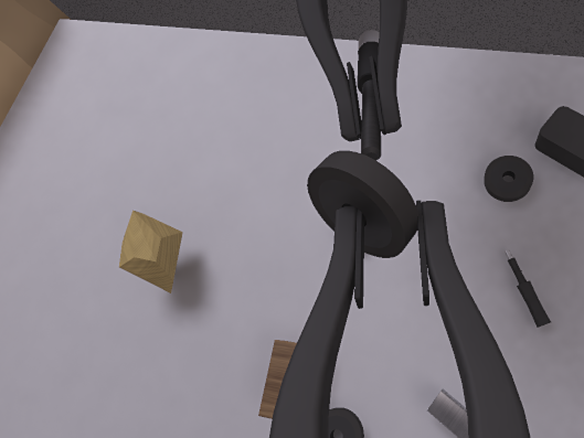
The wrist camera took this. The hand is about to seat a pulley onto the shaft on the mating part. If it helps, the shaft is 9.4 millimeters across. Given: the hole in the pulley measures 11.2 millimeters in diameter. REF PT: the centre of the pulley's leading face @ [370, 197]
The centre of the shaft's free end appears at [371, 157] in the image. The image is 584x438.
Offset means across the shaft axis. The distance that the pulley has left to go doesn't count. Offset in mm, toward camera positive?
14 mm
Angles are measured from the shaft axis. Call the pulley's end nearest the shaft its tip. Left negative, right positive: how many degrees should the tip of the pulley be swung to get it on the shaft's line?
-34°
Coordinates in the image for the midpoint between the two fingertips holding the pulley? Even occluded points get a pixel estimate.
[389, 208]
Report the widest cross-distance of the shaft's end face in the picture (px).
13 px
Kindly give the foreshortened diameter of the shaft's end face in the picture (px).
9 px
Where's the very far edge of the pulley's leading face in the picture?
[369, 230]
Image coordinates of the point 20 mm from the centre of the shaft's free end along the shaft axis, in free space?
[370, 191]
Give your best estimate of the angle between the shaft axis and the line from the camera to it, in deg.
45 degrees
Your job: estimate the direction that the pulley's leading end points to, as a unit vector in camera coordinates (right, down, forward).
[0.57, -0.67, 0.48]
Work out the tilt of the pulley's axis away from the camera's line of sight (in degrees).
58 degrees
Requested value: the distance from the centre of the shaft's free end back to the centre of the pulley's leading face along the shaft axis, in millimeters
35 mm
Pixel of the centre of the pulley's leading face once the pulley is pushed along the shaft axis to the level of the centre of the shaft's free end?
[370, 133]
